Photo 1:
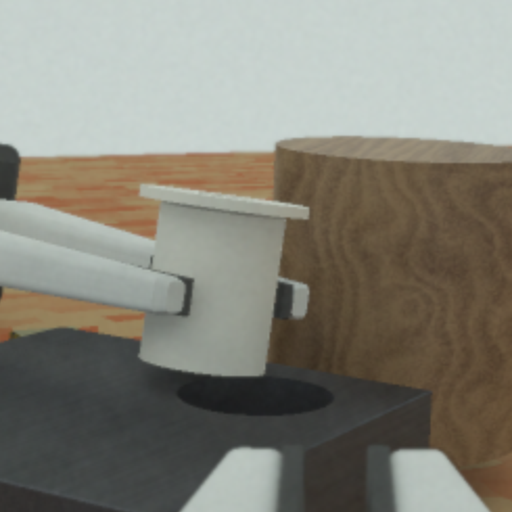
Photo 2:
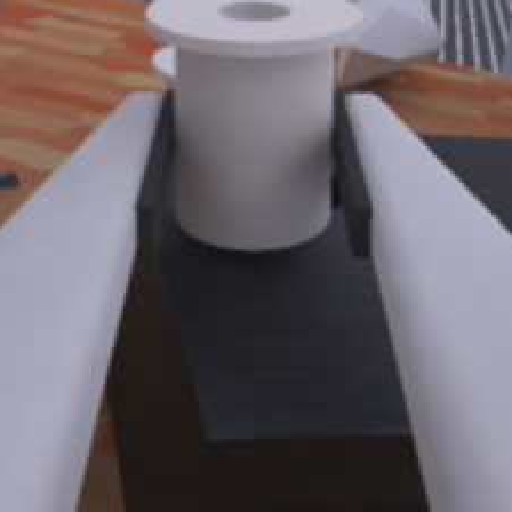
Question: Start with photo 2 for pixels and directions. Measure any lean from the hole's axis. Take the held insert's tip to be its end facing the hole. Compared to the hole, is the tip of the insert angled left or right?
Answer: Right.

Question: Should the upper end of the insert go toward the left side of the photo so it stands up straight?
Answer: No

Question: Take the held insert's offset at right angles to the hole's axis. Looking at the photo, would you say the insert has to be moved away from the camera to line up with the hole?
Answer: Yes

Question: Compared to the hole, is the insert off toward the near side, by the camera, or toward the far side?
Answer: Toward the near side, 17 mm.

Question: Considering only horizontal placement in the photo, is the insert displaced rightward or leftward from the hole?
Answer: It's displaced leftward.

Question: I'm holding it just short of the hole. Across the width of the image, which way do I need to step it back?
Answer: To the right.
